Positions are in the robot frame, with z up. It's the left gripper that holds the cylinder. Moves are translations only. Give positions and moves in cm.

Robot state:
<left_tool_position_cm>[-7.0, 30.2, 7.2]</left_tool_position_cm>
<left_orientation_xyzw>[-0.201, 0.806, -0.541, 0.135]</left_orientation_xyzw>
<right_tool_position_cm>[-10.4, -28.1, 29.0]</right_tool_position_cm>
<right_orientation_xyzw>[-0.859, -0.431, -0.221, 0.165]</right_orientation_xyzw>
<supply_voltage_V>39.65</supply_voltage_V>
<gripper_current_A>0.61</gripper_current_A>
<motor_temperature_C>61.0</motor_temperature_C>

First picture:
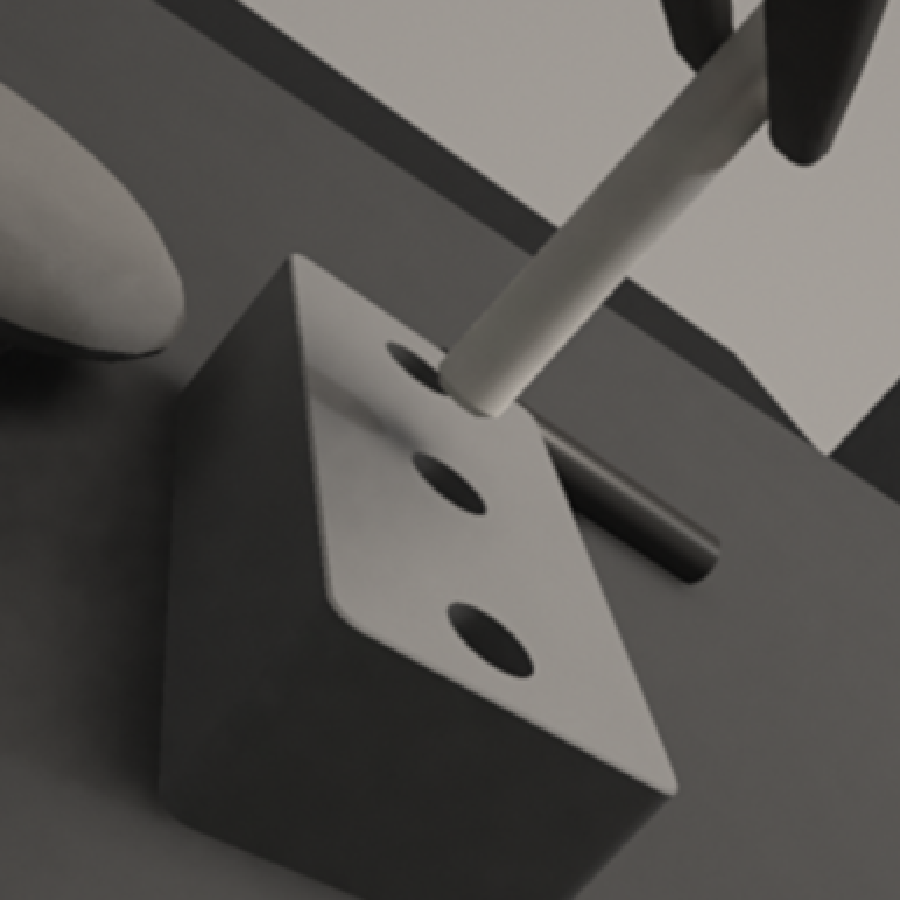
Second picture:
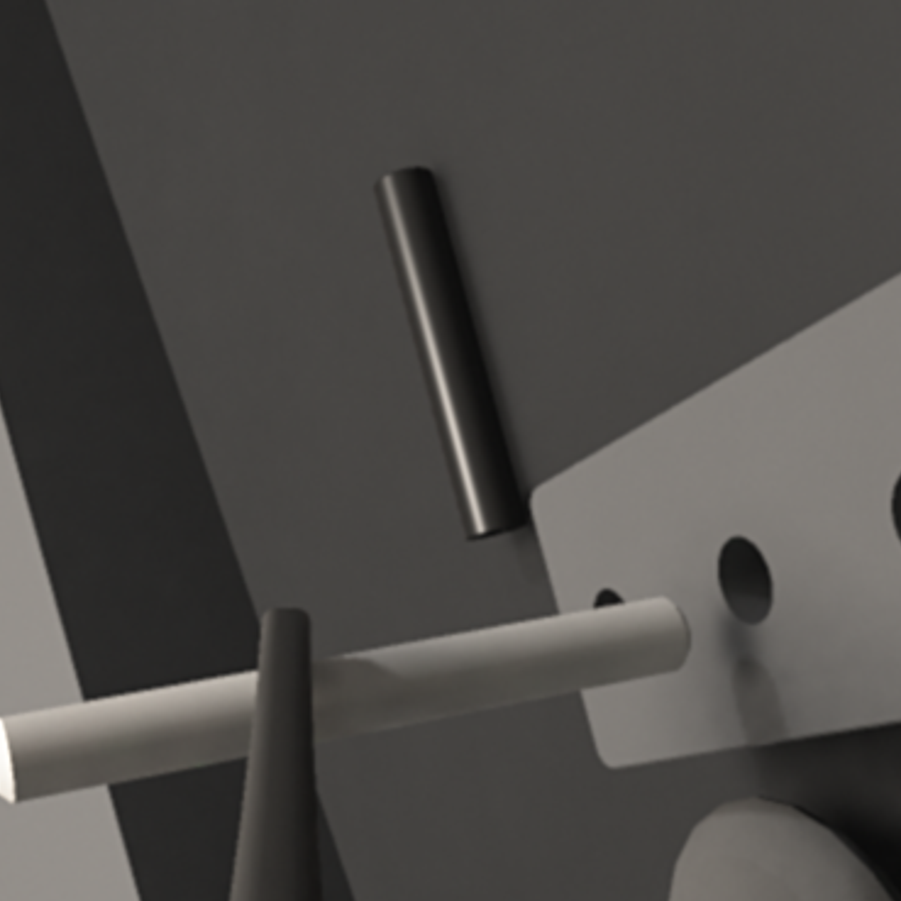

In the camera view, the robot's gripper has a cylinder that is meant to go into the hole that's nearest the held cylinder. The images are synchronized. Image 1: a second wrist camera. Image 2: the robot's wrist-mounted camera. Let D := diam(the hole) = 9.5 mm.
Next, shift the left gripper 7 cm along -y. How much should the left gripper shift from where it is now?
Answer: [0.0, -7.0, 0.0]

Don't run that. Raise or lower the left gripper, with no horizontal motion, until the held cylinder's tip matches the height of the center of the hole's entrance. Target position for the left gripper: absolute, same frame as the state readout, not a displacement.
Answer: [-7.0, 30.2, 6.5]
